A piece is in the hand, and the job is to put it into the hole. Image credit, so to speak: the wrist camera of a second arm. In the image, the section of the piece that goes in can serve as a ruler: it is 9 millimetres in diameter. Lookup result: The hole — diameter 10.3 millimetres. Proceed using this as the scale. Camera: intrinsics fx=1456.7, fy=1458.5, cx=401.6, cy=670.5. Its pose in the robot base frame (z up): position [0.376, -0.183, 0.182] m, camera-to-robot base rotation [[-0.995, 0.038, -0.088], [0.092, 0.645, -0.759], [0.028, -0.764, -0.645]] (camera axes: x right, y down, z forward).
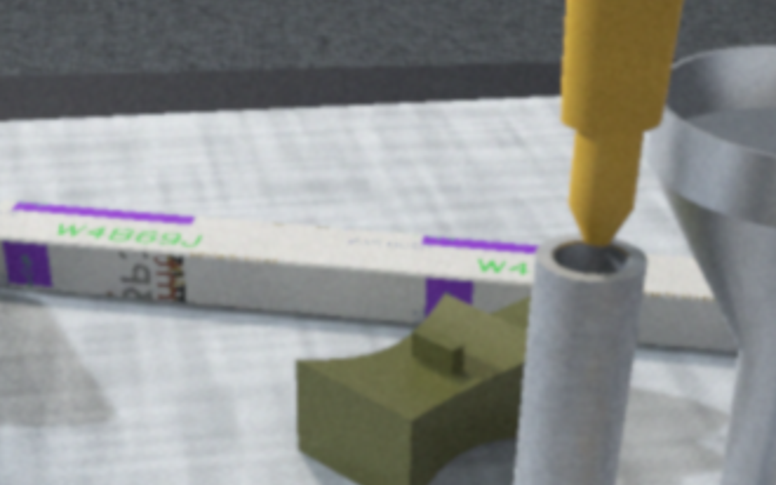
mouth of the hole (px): [591, 256]
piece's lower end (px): [597, 239]
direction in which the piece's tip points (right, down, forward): [-0.02, 0.73, 0.69]
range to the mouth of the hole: 20.5 cm
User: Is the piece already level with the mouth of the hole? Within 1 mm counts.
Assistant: yes
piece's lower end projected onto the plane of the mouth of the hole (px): [596, 241]
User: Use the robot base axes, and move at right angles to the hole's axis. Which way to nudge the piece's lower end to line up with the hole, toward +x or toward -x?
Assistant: +x
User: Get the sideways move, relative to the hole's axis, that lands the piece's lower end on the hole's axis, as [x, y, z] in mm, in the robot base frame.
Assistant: [1.7, 4.9, 0.0]
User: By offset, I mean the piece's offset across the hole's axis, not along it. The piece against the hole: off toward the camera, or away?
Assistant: away
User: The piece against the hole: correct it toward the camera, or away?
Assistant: toward the camera
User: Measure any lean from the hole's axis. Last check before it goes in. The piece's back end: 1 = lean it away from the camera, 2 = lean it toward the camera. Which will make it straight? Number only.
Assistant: 1
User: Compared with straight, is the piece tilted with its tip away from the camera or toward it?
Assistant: It's tilted with its tip away from the camera.
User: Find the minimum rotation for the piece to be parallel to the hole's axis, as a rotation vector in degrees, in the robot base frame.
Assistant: [3, -1, 0]
